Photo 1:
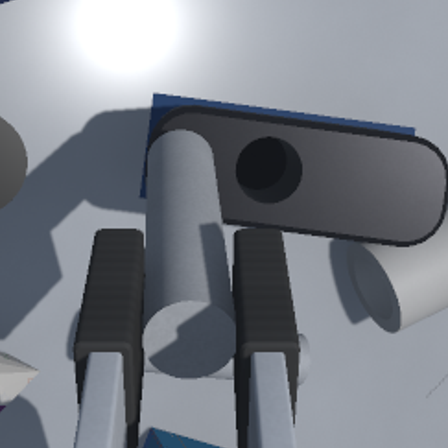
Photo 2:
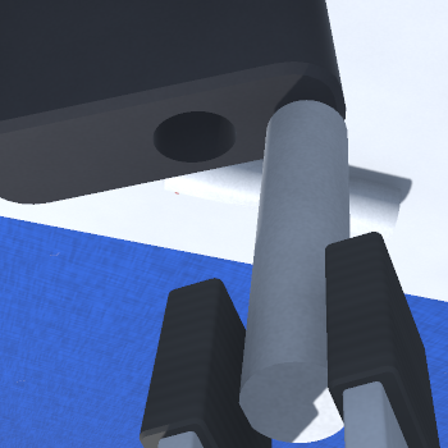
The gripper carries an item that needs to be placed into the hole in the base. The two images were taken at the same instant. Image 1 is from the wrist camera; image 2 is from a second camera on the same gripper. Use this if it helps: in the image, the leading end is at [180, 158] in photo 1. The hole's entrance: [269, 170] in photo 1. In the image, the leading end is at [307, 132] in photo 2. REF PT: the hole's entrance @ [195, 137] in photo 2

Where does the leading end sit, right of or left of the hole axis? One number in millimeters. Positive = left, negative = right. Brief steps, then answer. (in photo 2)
Leading end at [307, 132], hole at [195, 137]
Gap along the axis ≈ 4.1 mm
Pushed straight in, it lands at [304, 116]
Its miss has a component of 111.3 px right
Scale that way ≈ 4.96 px/mm
Offset = 111.3 / 4.96 = 22.4 mm
Final answer: -22.4

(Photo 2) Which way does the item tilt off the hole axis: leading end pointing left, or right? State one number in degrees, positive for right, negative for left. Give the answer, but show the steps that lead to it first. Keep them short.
Leading end at [307, 132]
50 mm back along its center line: [300, 303]
If it were straight, that would be at [343, 366]
The difference has a component of 39.3 px left
At about 6.15 px/mm, that's 39.3 / 6.15 = 6.4 mm
Its rear end leans asin(6.4 / 50) = 7° that way, so its leading end points right
Final answer: +7

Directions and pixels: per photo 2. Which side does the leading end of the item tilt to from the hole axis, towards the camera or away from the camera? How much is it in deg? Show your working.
If it were straight, the item would be seen about 53° from end-on
It's seen about 33° from end-on
Its rear end leans 53 - 33 = 20° towards the camera, so its leading end points away from the camera
Final answer: Away, 20°

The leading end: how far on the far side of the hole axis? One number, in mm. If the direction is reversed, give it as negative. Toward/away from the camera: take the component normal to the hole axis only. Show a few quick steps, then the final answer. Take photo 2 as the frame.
Leading end at [307, 132], hole at [195, 137]
Gap along the axis ≈ 4.1 mm
Pushed straight in, it lands at [304, 116]
Its miss has a component of 9.1 px towards the camera
Scale that way ≈ 3.04 px/mm
Offset = 9.1 / 3.04 = 3.0 mm
Final answer: -3.0

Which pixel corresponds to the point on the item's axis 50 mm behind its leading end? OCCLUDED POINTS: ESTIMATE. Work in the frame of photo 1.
[186, 272]

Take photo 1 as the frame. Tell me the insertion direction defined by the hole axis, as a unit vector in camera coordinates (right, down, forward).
[-0.02, -0.02, 1.00]

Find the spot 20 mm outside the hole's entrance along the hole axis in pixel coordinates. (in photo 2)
[200, 220]

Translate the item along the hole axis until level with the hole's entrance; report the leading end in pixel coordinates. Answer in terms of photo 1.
[180, 156]
